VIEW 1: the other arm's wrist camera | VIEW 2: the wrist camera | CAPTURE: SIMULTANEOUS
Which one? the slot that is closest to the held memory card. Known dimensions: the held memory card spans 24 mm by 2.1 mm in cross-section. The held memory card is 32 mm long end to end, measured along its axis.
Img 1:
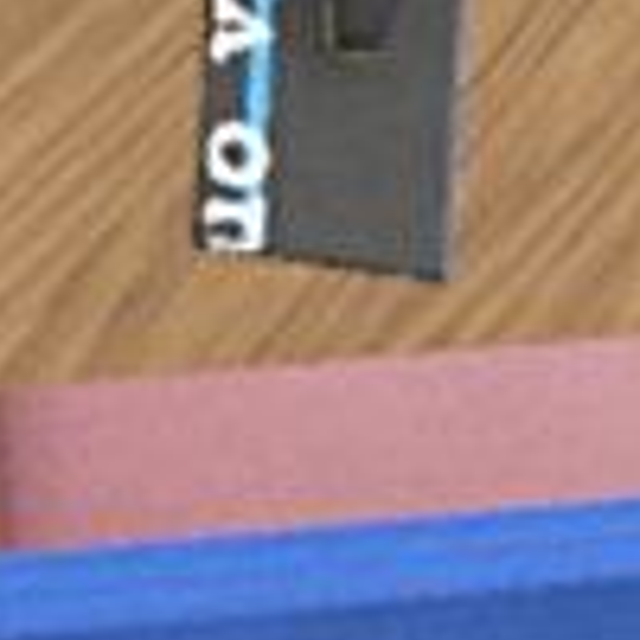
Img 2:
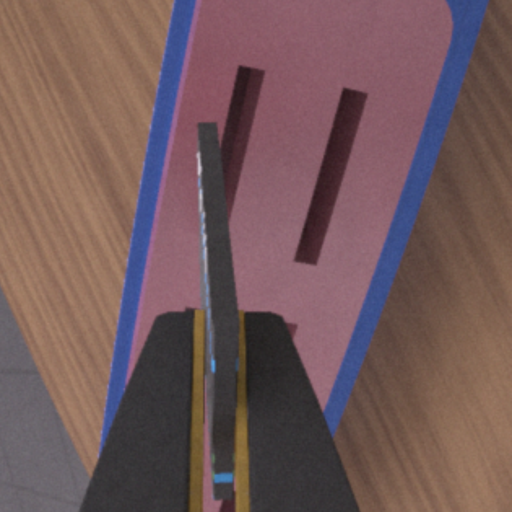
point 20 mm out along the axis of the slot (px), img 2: (240, 231)
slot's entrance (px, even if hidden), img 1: (293, 377)
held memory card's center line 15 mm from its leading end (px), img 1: (332, 95)
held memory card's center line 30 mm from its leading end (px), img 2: (223, 407)
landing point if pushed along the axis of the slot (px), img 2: (205, 180)
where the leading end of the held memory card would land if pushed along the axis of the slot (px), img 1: (332, 369)
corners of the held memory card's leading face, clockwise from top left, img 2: (197, 121), (216, 121), (216, 288), (199, 289)

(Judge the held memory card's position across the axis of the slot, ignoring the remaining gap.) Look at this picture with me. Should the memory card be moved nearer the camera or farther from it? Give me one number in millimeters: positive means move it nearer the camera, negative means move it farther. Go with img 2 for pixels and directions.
+2.3 mm

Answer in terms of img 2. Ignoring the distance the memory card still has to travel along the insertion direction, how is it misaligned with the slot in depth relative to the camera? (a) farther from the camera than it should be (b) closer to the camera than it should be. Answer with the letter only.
a
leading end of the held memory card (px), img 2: (207, 211)
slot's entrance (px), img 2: (230, 161)

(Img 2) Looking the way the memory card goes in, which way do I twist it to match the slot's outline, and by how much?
Clockwise, 12°

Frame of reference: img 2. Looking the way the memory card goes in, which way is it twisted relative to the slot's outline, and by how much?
Counterclockwise, 12°
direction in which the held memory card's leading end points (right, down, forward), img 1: [-0.05, 1.00, 0.02]

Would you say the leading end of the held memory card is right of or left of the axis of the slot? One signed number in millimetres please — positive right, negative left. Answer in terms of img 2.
-3.4
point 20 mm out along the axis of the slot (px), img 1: (271, 151)

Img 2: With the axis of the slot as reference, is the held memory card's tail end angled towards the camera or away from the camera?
away

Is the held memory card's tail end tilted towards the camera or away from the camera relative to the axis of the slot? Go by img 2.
away
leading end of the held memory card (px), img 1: (322, 264)
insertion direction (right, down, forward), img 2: [-0.04, -0.59, 0.81]
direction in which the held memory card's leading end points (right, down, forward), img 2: [-0.06, -0.71, 0.70]
